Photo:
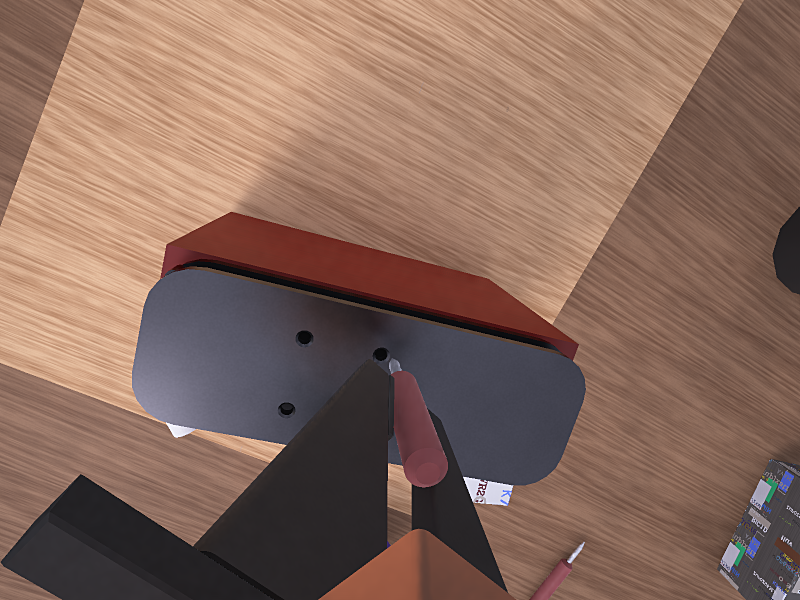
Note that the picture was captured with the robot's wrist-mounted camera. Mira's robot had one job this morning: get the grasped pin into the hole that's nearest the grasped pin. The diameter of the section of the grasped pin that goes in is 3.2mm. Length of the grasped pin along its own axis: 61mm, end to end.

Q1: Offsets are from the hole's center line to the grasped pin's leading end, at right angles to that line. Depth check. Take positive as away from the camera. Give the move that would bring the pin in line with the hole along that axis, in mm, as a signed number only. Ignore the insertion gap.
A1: -0.9
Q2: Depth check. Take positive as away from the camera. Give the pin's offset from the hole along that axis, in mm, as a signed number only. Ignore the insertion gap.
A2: +0.9
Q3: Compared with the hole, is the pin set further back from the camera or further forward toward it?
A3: Further back
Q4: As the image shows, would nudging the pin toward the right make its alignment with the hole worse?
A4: Yes
